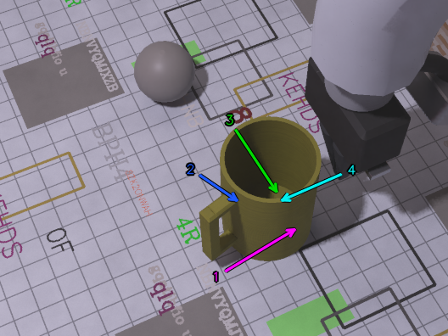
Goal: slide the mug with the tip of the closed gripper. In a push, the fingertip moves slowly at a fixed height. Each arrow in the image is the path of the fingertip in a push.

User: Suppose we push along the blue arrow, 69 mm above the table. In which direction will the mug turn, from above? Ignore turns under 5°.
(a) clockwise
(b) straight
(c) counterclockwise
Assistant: c
